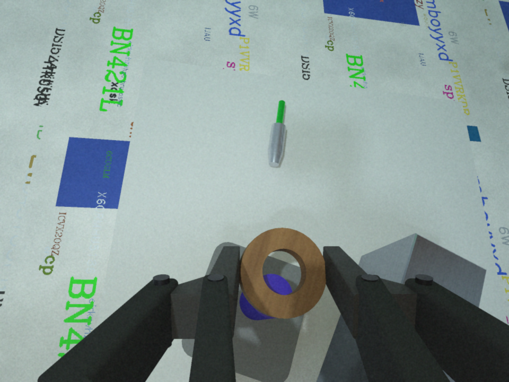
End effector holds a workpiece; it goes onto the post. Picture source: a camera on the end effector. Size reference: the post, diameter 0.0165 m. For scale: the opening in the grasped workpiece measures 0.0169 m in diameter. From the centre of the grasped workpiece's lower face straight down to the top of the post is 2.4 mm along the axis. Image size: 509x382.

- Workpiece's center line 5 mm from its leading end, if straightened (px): (283,271)
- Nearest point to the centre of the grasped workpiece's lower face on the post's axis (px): (273,295)
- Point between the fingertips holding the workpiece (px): (281,262)
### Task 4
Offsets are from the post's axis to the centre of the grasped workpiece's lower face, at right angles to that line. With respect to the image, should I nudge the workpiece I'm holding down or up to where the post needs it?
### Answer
down
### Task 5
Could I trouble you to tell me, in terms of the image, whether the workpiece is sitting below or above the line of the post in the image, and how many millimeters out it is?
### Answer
Above, 8.3 mm
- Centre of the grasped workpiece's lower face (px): (280,272)
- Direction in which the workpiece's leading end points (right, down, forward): [-0.19, 0.30, 0.94]
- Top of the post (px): (272,295)
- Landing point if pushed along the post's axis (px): (278,273)
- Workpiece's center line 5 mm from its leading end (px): (283,271)
